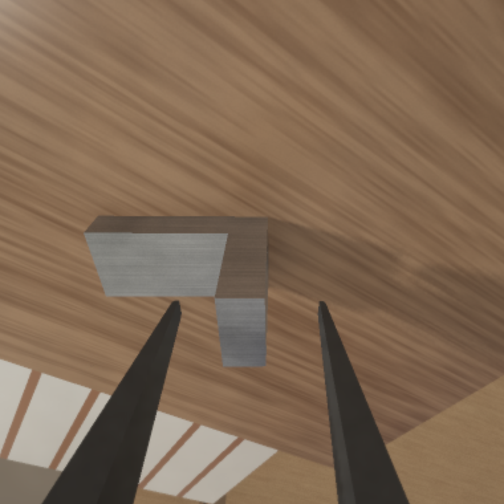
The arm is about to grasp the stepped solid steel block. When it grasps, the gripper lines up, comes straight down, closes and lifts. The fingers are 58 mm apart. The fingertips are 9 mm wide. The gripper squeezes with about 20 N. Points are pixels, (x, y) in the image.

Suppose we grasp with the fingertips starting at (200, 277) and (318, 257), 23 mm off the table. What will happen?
It's held firmly, and lifts cleanly.
